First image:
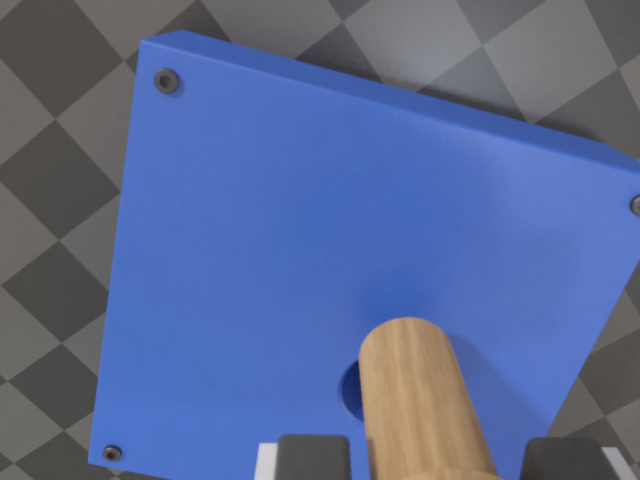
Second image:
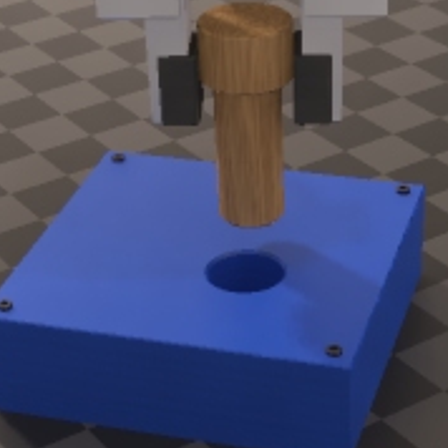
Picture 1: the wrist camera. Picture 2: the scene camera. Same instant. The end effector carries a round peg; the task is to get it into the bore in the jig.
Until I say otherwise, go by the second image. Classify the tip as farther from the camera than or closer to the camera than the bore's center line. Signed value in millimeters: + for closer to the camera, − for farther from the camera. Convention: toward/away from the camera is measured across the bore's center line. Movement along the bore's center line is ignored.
-16
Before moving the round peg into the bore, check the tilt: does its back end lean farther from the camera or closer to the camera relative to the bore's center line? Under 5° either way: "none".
none
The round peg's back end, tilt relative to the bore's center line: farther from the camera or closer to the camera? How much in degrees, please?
0°
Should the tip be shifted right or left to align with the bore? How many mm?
left, 2 mm
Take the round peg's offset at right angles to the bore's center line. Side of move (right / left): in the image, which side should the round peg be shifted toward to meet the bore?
Left
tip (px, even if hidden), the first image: [405, 354]
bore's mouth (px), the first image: [389, 392]
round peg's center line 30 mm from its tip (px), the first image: [431, 474]
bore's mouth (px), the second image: [245, 270]
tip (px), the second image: [251, 214]
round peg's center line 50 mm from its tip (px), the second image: [245, 40]
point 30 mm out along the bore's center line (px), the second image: [241, 171]
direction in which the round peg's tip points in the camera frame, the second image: [0.02, 0.78, 0.62]
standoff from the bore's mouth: 9 mm
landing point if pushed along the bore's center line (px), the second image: [252, 241]
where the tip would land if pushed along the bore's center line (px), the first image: [399, 330]
